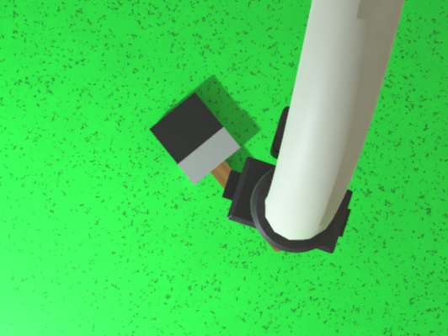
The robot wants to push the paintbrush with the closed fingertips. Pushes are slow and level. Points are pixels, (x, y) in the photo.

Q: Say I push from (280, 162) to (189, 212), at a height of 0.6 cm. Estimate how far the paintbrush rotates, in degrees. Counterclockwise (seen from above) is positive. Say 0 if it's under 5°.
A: -44
